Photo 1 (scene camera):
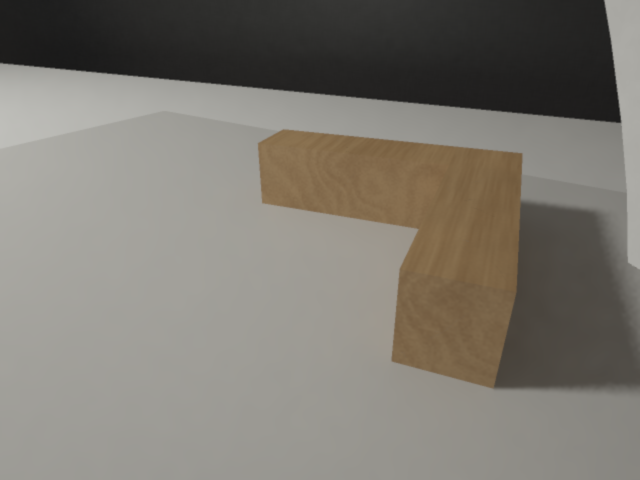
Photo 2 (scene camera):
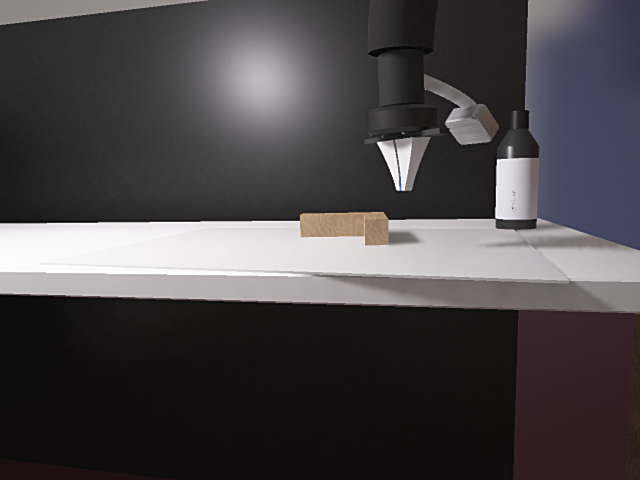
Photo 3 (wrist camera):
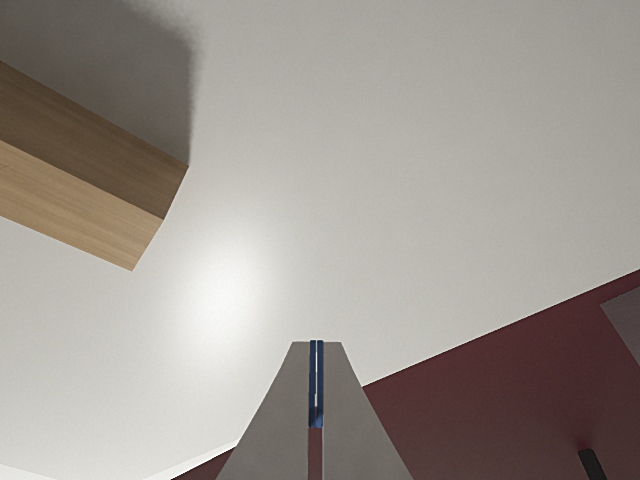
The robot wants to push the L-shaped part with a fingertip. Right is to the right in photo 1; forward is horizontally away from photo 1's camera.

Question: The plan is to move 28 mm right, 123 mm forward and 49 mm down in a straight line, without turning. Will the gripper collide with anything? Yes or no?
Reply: Yes
